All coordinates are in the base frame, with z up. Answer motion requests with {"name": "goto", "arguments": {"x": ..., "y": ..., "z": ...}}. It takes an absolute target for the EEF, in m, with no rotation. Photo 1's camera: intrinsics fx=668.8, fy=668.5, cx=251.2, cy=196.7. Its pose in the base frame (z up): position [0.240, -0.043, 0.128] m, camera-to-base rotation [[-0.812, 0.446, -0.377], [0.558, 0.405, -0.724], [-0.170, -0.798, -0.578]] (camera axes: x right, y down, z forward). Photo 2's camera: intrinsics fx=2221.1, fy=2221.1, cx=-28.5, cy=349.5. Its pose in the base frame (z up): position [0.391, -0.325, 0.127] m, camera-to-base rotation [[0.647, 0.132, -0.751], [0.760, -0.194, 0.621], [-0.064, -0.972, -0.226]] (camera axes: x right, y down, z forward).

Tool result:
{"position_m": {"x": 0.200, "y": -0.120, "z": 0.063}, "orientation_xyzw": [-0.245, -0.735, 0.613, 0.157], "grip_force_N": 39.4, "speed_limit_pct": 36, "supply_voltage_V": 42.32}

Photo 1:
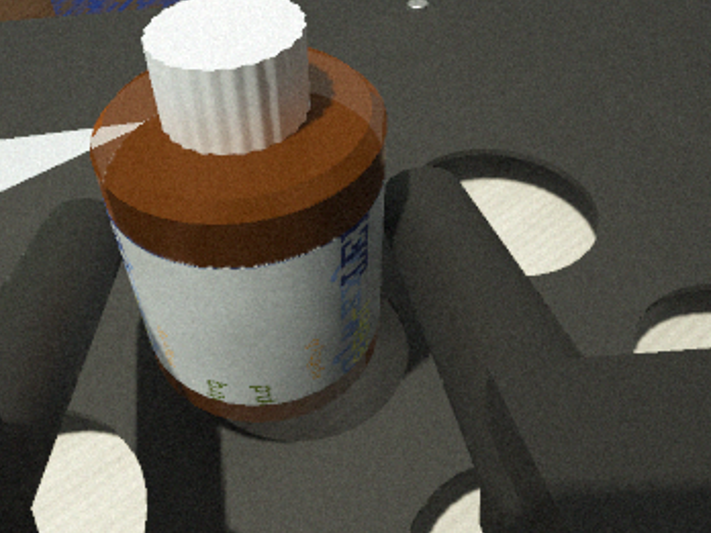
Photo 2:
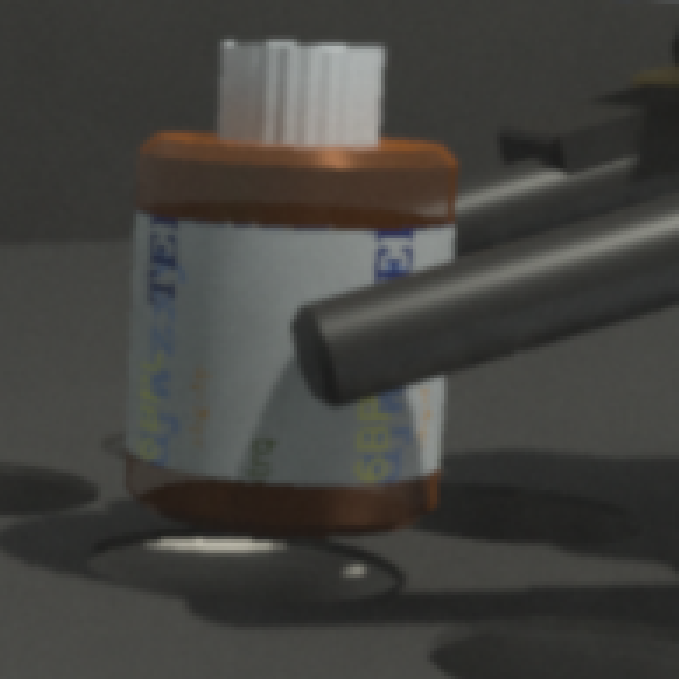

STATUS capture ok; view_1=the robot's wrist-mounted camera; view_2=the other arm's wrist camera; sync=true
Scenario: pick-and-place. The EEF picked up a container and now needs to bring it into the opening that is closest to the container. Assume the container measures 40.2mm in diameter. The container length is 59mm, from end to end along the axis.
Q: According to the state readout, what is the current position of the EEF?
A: {"x": 0.200, "y": -0.120, "z": 0.063}
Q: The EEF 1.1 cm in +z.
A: {"name": "goto", "arguments": {"x": 0.200, "y": -0.120, "z": 0.074}}
